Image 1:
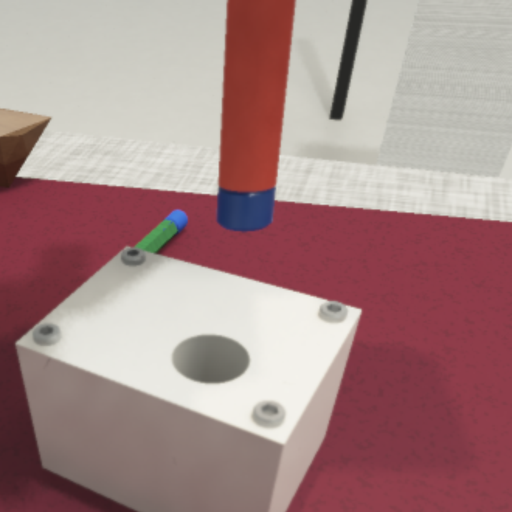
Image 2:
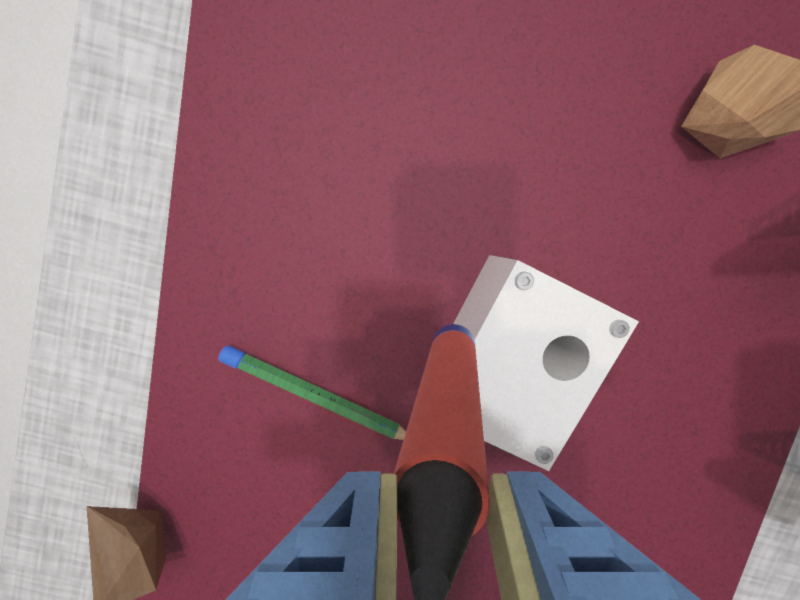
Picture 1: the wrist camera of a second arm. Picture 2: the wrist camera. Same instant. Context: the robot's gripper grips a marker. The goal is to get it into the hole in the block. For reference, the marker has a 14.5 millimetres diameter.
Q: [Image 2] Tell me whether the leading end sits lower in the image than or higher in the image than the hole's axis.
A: higher
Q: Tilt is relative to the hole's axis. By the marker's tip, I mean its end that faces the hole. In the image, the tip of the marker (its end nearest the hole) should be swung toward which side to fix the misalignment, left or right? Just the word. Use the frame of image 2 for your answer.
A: left
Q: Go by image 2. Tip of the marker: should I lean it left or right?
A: Left.
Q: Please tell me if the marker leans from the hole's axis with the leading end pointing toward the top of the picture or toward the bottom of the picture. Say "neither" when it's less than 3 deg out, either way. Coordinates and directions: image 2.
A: neither
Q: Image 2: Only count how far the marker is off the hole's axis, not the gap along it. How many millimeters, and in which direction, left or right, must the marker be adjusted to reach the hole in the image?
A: 43.6 mm, right
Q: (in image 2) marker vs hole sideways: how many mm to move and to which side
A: 43.6 mm, right
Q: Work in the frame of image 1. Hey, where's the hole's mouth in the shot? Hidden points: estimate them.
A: (210,358)
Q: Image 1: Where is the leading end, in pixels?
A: (243,223)
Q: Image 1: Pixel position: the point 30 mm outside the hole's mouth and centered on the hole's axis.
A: (220,233)
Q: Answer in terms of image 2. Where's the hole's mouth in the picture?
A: (566,358)
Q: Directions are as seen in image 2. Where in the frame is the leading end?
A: (454,343)
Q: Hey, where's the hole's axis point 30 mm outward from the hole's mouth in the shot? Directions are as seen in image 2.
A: (608,388)
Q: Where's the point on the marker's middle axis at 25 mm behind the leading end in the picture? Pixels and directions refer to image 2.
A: (451,368)
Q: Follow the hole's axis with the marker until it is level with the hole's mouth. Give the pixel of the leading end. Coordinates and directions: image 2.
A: (450,336)
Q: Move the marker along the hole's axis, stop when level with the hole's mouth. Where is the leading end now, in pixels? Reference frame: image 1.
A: (240,258)
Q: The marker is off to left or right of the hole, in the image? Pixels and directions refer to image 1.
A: Right
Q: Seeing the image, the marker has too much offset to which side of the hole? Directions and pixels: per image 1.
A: The right
